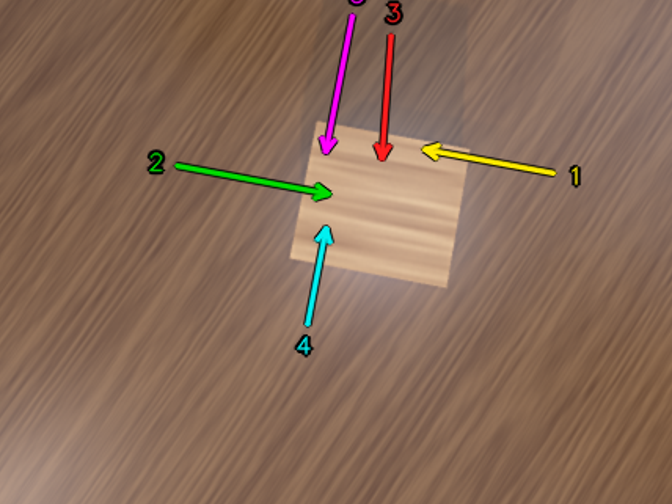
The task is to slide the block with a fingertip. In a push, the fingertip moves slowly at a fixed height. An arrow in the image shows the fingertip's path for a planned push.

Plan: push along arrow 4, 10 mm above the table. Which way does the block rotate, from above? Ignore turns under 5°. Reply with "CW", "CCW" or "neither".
CW
